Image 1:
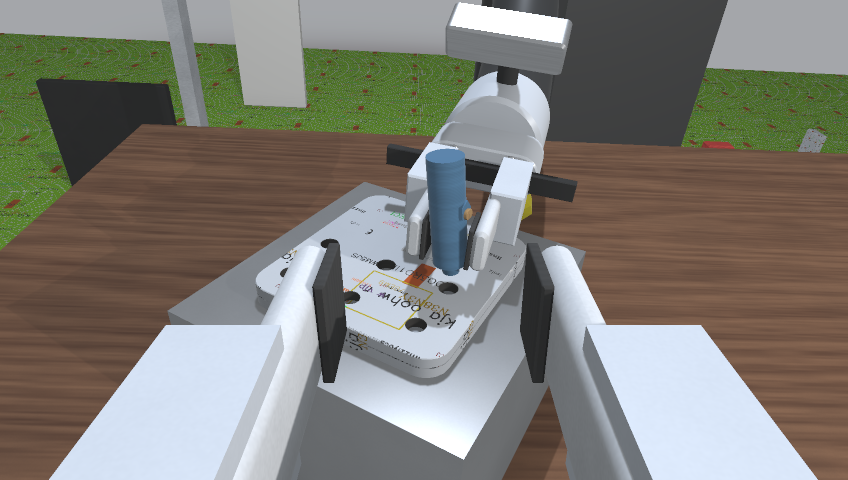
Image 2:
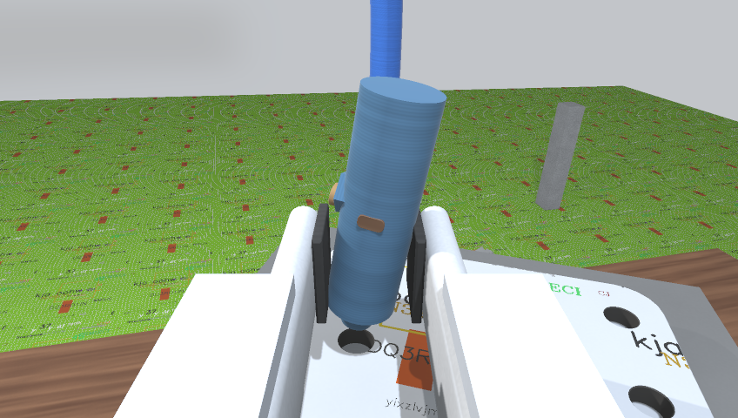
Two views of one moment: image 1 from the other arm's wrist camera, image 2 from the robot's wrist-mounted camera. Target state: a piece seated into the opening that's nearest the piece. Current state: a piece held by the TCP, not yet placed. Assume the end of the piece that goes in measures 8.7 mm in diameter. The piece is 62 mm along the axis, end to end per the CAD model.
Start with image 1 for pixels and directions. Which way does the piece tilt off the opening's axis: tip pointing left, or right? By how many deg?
7° right
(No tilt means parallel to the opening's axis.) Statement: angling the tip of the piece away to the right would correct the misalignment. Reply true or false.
false
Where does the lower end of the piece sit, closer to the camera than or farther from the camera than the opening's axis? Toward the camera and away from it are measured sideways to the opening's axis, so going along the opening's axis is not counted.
farther
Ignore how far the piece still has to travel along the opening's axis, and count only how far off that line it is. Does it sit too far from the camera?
Yes.
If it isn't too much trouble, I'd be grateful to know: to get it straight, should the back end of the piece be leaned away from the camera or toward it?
Toward
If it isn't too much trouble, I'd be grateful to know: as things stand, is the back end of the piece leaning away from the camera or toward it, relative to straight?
Away
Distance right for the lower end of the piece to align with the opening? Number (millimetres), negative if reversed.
-0.5
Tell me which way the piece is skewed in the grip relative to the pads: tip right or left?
right
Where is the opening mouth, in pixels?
(448, 288)
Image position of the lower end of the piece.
(450, 271)
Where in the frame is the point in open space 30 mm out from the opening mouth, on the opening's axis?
(452, 238)
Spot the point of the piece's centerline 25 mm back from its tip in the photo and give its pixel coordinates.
(448, 227)
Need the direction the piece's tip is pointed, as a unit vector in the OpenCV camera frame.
[0.06, 0.86, 0.51]
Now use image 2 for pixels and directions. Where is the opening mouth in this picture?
(356, 340)
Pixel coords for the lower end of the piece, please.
(356, 319)
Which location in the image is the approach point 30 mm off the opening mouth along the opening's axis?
(360, 247)
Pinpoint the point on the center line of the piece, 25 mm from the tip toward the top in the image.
(372, 240)
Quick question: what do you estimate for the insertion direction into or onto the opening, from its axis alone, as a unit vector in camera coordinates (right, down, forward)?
[-0.04, 0.89, 0.46]
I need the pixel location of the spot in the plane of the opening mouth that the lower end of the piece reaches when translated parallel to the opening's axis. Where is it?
(355, 345)
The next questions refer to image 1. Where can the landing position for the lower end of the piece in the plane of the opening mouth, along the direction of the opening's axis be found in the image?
(449, 285)
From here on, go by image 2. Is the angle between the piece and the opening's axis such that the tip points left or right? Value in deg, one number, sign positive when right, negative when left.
-7
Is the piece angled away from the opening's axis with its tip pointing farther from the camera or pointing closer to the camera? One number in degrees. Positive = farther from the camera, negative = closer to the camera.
1
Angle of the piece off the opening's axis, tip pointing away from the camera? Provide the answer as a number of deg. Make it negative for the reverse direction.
1
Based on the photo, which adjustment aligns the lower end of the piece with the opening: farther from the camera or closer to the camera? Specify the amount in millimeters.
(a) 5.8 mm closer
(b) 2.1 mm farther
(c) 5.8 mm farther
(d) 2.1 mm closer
b
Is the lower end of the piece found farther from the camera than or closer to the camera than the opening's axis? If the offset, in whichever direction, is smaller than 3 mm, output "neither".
neither
